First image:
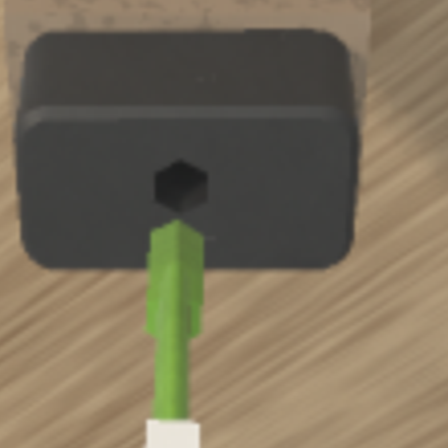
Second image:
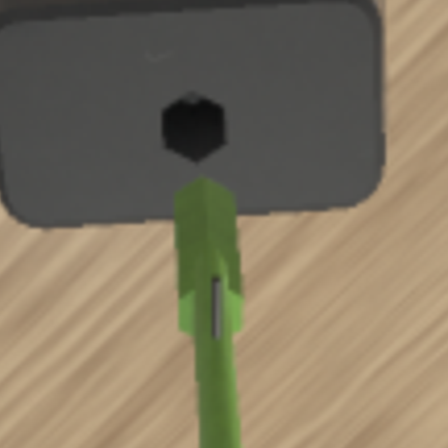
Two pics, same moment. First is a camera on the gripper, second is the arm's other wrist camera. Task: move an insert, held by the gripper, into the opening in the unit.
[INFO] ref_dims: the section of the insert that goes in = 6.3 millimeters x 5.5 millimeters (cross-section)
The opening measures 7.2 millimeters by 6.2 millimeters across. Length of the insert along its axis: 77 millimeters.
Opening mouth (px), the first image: (181, 187)
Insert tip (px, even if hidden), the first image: (176, 235)
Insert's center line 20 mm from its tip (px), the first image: (173, 319)
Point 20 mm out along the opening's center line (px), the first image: (179, 290)
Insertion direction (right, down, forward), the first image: [0.00, -0.70, 0.71]
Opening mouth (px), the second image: (194, 127)
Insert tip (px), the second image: (202, 191)
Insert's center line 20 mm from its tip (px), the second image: (211, 315)
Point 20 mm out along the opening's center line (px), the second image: (198, 207)
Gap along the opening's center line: 12.1 mm
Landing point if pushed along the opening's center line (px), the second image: (199, 143)
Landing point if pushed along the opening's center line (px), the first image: (177, 174)
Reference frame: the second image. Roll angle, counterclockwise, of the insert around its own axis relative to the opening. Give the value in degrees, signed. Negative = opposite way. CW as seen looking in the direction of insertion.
-4
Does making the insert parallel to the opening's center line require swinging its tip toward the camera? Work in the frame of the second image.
No
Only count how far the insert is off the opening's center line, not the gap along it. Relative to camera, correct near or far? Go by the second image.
Near
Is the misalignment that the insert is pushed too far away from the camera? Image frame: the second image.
Yes
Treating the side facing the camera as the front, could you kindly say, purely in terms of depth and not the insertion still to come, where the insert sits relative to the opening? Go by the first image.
In front of it
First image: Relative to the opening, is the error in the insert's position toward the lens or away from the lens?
Toward the lens
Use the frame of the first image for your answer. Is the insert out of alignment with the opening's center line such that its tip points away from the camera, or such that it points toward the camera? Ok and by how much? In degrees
Away, 9°
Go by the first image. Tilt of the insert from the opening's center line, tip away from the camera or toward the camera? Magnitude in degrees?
Away, 9°
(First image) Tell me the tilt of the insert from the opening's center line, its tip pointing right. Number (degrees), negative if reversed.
0
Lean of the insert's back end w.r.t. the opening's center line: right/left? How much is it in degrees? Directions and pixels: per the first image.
0°
